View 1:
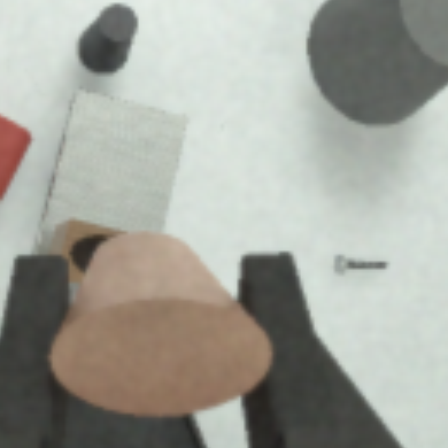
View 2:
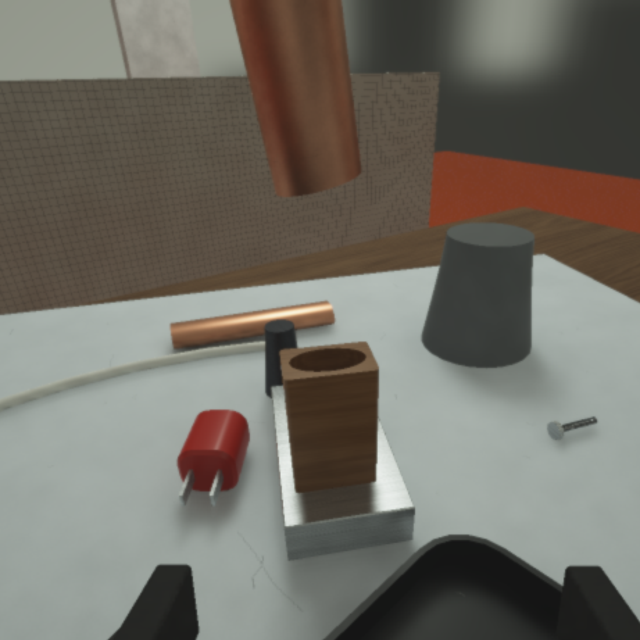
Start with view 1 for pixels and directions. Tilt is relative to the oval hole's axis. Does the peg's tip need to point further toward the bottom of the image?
Yes
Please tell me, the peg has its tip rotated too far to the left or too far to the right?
Too far to the right.
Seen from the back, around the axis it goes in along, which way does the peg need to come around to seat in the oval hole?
Clockwise
